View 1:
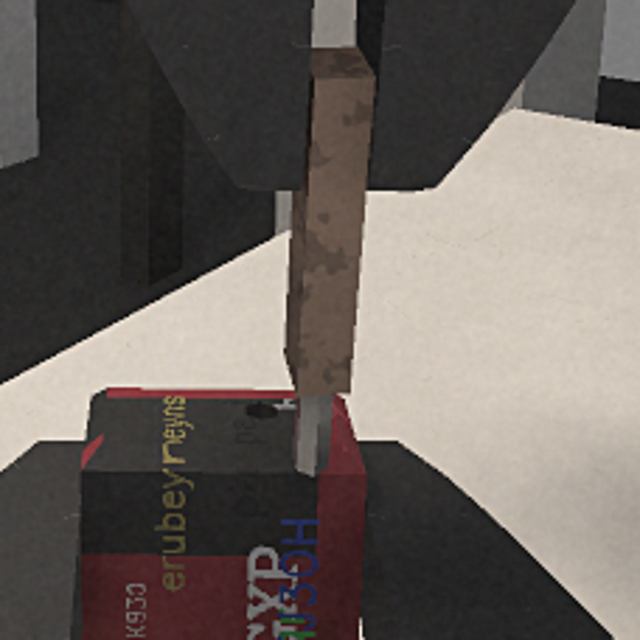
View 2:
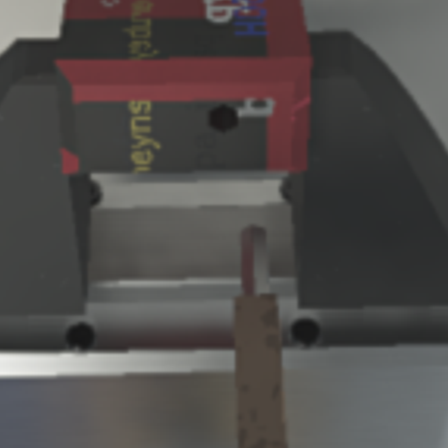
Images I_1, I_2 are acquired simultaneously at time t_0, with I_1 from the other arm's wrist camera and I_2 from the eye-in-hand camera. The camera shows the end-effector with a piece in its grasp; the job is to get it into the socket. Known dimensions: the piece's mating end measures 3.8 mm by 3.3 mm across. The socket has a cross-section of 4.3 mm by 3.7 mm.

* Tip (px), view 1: (310, 464)
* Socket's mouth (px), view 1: (262, 410)
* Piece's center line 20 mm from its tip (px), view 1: (320, 306)
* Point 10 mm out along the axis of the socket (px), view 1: (264, 331)
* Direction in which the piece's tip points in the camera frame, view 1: [0.01, 0.91, 0.42]
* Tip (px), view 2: (253, 232)
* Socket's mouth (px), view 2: (223, 118)
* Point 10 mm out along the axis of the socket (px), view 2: (226, 167)
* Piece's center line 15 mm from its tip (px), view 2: (257, 332)
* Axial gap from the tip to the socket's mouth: 3 mm
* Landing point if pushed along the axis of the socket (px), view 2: (252, 220)
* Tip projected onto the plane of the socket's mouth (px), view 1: (309, 486)

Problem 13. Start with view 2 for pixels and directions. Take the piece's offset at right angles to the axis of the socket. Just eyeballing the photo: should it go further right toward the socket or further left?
It should go further left.

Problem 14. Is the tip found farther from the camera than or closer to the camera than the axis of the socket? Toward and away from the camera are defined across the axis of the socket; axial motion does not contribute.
Farther

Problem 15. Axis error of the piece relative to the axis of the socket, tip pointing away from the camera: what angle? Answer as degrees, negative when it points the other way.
-13

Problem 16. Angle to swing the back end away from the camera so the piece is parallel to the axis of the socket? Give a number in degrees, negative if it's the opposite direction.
-13

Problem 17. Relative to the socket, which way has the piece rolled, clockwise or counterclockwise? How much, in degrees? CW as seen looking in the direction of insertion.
Unclear from this view: probably between 18° clockwise and 11° counterclockwise. A closer look or another angle would help.

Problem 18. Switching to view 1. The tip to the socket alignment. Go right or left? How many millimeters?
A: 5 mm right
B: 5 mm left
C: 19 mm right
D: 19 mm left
B

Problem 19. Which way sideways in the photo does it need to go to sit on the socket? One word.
left

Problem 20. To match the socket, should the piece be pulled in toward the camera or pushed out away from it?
Pushed out

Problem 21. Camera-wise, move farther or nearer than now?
Farther
